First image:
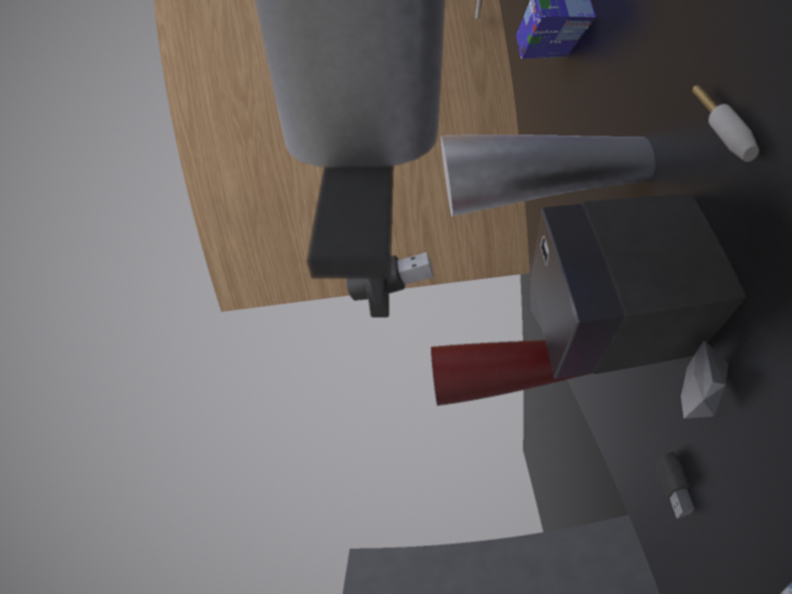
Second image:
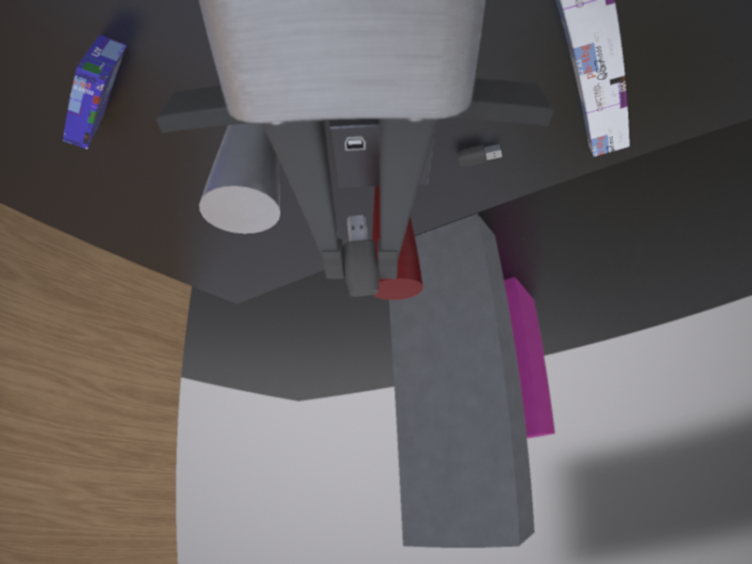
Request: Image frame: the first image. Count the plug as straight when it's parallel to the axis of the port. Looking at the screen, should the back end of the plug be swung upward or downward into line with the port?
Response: upward

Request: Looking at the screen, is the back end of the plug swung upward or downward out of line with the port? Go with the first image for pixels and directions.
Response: downward

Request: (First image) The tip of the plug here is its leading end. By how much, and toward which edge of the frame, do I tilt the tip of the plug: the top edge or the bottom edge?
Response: 9° toward the bottom edge

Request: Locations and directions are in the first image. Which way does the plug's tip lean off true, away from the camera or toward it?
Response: Toward
